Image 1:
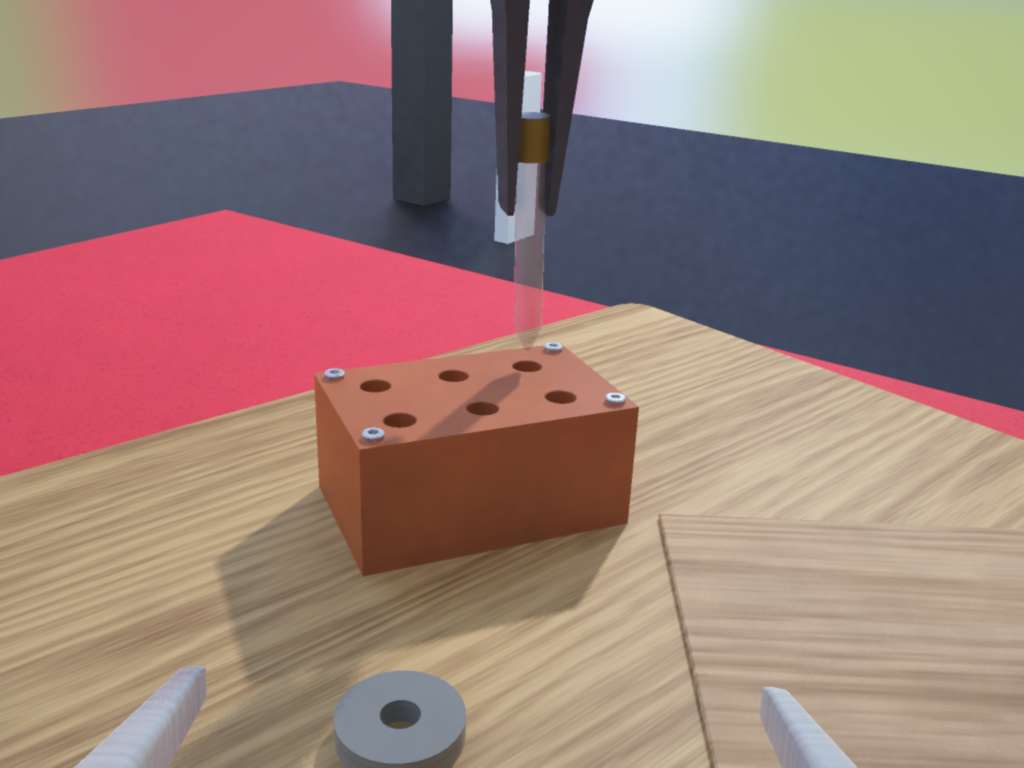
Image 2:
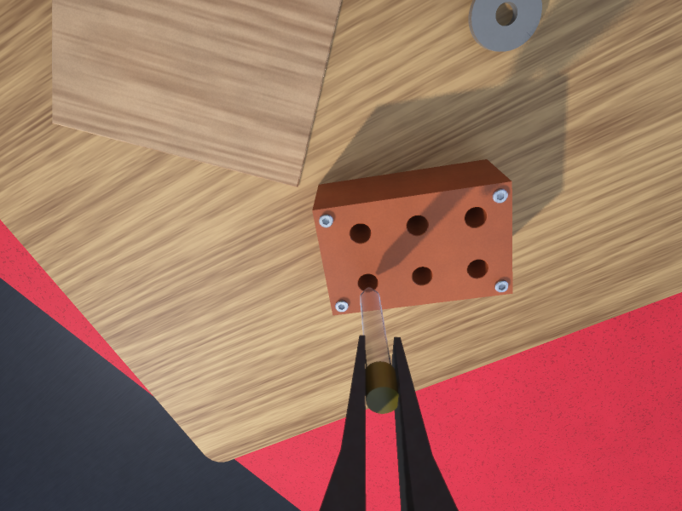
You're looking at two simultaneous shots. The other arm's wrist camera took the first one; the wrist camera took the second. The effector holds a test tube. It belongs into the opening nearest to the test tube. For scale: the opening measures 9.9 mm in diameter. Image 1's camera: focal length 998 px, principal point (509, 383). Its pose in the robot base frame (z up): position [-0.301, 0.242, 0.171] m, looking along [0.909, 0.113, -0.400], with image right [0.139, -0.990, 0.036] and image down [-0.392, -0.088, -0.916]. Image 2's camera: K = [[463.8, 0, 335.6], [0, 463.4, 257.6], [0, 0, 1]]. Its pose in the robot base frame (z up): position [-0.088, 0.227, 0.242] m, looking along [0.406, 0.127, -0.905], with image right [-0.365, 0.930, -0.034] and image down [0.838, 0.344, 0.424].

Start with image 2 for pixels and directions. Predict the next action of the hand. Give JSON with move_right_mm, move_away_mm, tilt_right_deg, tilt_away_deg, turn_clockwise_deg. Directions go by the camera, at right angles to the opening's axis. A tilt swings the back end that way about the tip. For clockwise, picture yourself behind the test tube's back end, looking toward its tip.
{"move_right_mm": -0.1, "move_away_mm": -0.1, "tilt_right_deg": -2, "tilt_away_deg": 1, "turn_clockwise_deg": 0}
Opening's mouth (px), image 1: (527, 366)
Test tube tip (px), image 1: (527, 349)
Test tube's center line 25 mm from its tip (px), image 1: (528, 278)
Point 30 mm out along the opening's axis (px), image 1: (531, 281)
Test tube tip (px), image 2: (368, 289)
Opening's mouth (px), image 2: (368, 283)
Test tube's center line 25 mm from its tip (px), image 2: (372, 316)
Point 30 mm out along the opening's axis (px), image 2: (370, 316)
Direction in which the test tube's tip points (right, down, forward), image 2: [0.00, -0.41, 0.91]
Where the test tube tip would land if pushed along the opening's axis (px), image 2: (368, 283)
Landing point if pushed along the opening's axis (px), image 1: (526, 366)
